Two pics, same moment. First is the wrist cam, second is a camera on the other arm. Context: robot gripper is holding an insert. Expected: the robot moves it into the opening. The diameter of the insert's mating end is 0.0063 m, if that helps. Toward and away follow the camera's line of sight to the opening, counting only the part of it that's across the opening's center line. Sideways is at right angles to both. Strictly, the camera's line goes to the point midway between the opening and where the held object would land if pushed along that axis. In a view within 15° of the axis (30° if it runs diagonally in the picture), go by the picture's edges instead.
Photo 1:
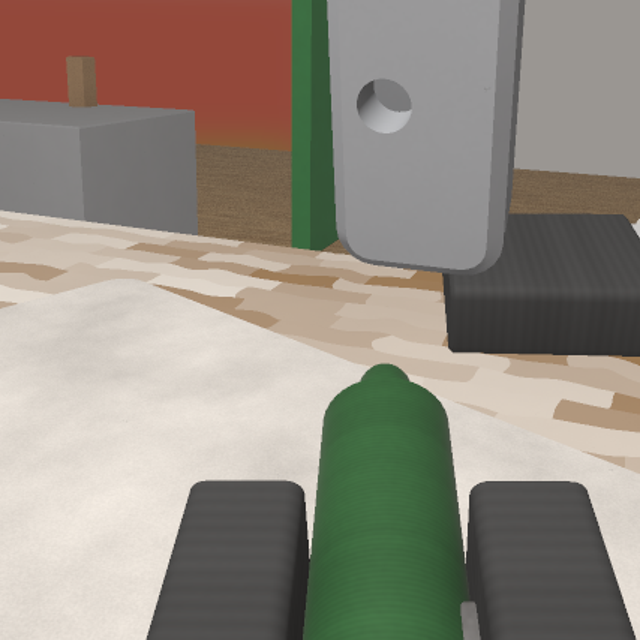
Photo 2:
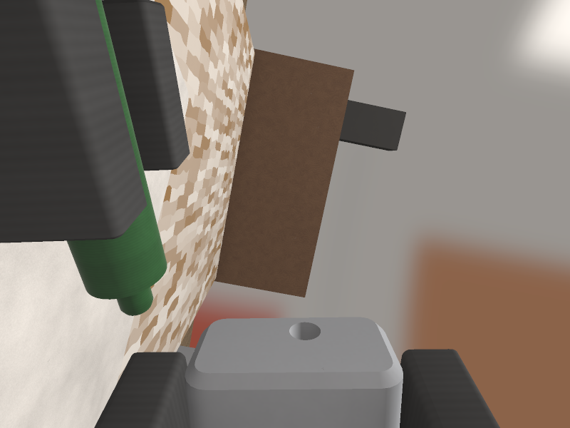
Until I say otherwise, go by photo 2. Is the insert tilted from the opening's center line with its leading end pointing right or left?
right
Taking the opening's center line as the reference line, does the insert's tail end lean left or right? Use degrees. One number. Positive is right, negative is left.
-4
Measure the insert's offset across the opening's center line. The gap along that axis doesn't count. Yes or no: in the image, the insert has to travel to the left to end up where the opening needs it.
No
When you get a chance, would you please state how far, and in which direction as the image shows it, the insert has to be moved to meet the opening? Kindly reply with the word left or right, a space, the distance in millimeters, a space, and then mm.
right 32.9 mm
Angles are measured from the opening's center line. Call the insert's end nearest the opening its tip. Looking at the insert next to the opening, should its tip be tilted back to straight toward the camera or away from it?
Its tip should be tilted back toward the camera.
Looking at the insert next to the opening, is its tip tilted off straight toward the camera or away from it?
Its tip is tilted off away from the camera.
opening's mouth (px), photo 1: (383, 106)
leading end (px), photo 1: (384, 379)
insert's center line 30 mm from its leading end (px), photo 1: (388, 608)
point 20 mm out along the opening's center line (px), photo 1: (333, 171)
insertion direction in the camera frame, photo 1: [0.27, -0.40, 0.88]
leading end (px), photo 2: (138, 306)
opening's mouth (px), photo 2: (305, 330)
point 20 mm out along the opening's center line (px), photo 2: (304, 238)
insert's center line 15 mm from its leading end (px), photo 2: (118, 242)
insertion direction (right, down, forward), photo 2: [0.02, 0.97, 0.24]
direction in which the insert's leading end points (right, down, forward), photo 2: [0.04, 0.89, 0.46]
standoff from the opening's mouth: 6.8 mm
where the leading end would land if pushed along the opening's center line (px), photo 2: (142, 336)
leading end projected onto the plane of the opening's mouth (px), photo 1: (396, 347)
